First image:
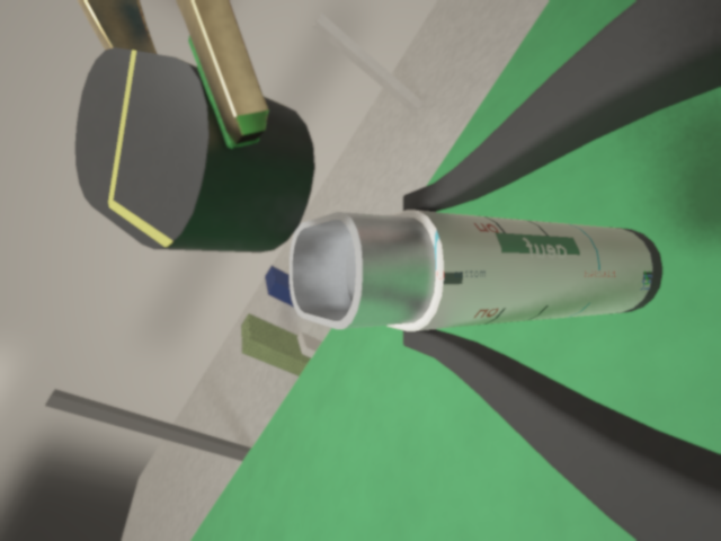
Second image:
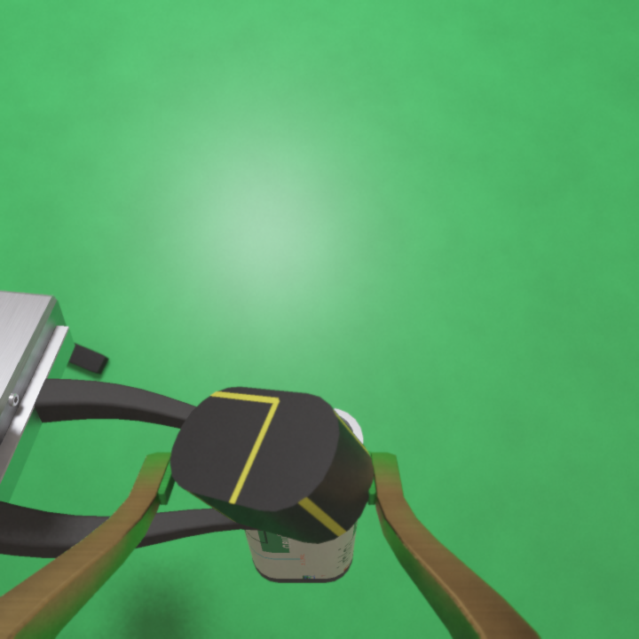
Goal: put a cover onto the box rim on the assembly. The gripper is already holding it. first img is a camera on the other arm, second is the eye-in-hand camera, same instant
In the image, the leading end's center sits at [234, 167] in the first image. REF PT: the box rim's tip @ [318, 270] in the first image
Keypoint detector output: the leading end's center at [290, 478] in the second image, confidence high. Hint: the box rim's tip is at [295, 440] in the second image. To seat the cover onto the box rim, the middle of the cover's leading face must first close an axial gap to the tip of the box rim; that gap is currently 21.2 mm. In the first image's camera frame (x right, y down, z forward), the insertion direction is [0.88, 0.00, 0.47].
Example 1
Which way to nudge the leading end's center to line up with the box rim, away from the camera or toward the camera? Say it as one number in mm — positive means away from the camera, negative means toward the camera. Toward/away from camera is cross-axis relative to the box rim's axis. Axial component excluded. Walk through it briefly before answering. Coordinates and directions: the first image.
The first image: leading end at [234, 167], box rim at [318, 270]
The second image: leading end at [290, 478], box rim at [295, 440]
Let g be the gap along the axis, d the offset away from the first image's camera, and s the offset downward in the first image
s ≈ -24.0 mm
In the first image it looks 19.7 mm out along the axis: 0.93 g + 0.37 d + 0.05 s = 19.7
In the second image it looks -2.2 mm across the axis (right is positive): 0.98 d + 0.22 s = -2.2
Solving: g = 21.2 mm, d = 3.1 mm
Answer: -3.1
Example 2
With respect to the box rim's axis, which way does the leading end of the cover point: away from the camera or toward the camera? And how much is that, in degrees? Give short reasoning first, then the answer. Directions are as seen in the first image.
If it were straight, the cover would be seen about 80° from end-on
It's seen about 55° from end-on
Its back end leans 80 - 55 = 25° toward the camera, so its leading end points away from the camera
Answer: away, 25 degrees
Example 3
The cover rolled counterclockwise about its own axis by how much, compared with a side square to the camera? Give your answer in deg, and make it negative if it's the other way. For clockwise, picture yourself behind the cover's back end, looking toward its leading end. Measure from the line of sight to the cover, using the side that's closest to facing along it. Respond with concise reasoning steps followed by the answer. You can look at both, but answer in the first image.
Across its leading end, its midline runs from [219, 232] to [249, 97]
Square to the camera, that would run from [222, 233] to [246, 96]
So it's rolled about 5° clockwise
Answer: -5
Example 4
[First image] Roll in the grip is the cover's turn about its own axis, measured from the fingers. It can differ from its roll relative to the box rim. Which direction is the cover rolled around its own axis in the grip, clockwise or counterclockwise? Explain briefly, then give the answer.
Across its leading end, its midline runs from [219, 232] to [249, 97]
Square in the fingers, that would run from [234, 235] to [233, 99]
So it's rolled about 22° clockwise
Answer: clockwise
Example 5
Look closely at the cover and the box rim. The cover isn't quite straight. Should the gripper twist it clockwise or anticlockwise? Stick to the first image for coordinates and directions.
anticlockwise
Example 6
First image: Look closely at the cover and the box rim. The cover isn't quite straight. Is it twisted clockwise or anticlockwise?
clockwise
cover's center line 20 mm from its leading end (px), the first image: [146, 146]
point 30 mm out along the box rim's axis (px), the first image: [193, 270]
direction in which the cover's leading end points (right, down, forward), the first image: [0.59, -0.01, 0.81]
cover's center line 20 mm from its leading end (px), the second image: [255, 447]
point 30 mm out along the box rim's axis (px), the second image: [291, 392]
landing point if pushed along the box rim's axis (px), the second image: [293, 507]
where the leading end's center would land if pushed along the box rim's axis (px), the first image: [318, 177]
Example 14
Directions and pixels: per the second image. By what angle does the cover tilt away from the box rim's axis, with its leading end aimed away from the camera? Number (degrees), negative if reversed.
-4
